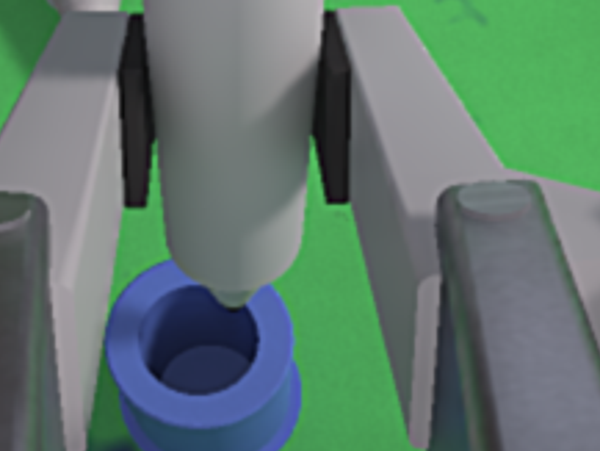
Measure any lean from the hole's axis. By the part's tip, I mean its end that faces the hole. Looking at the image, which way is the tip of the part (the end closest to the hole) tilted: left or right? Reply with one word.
left

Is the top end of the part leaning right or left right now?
Right

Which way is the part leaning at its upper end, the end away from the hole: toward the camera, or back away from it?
Back away from it

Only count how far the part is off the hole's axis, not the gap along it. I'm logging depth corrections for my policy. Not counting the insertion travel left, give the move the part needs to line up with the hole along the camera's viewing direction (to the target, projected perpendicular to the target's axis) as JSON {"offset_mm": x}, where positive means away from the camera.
{"offset_mm": -2}

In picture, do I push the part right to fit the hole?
No

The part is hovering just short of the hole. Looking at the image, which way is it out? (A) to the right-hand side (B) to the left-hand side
A
